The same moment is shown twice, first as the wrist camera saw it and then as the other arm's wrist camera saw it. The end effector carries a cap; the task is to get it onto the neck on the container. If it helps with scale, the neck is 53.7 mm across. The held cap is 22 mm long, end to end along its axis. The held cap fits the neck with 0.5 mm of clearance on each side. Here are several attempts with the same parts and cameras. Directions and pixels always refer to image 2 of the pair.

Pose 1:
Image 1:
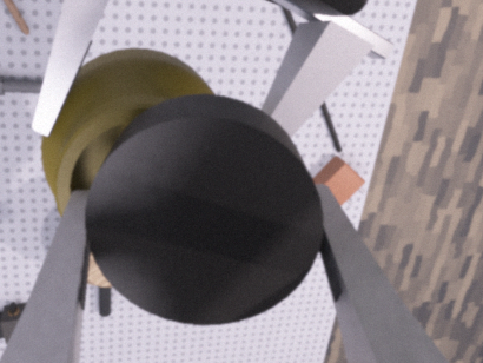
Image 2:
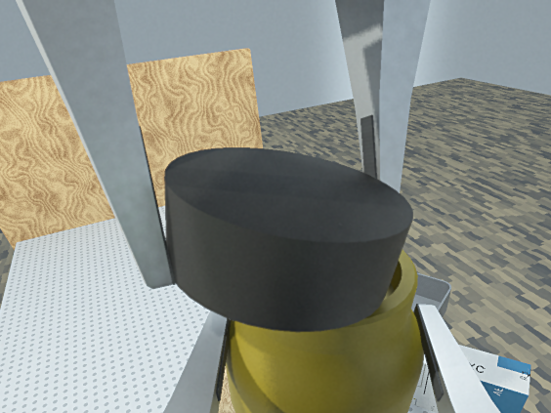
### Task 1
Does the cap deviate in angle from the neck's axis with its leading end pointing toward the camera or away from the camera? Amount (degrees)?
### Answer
toward, 6°
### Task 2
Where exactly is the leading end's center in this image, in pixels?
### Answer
(280, 262)

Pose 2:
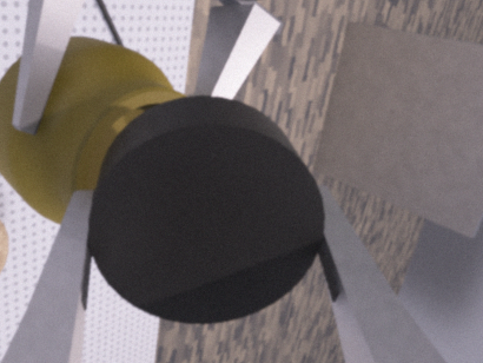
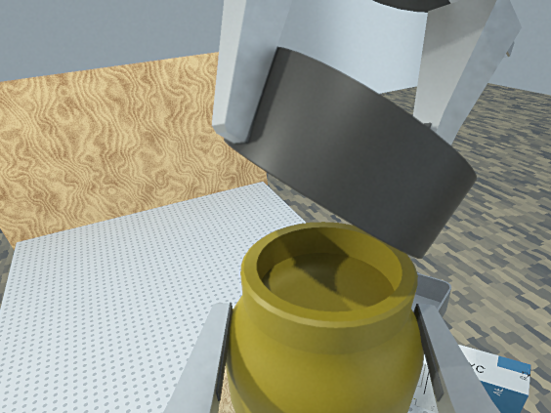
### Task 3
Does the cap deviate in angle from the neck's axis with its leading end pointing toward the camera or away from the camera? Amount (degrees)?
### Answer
toward, 23°
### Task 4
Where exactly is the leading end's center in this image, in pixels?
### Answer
(325, 199)

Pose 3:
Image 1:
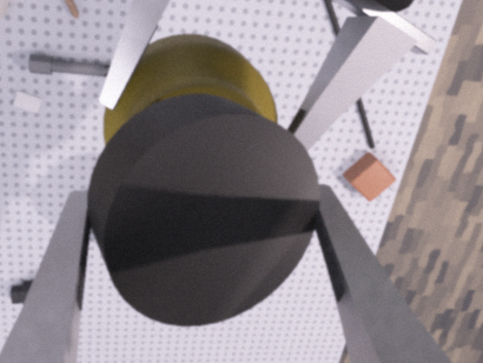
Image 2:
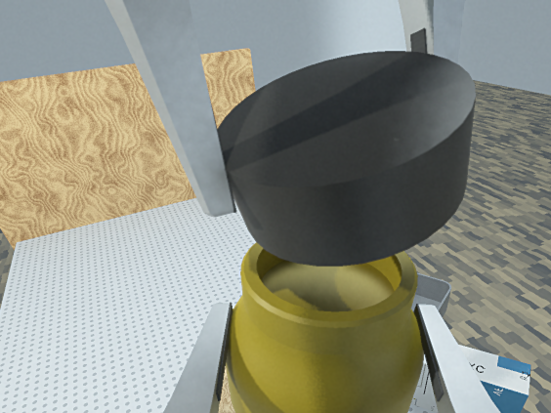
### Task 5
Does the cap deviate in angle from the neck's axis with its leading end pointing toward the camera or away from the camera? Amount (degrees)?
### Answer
away, 12°
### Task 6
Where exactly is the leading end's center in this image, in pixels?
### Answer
(348, 187)

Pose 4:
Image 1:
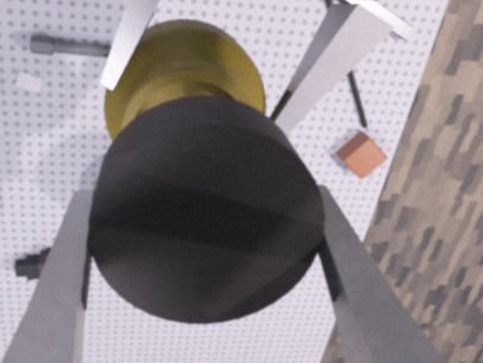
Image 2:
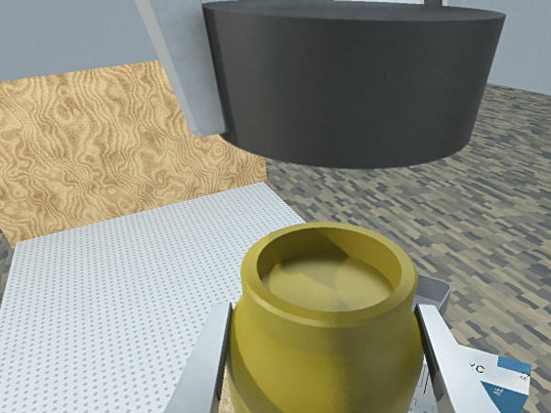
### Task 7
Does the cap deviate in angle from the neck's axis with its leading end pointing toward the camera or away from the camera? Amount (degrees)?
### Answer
0°
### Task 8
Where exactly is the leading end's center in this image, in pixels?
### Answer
(340, 121)
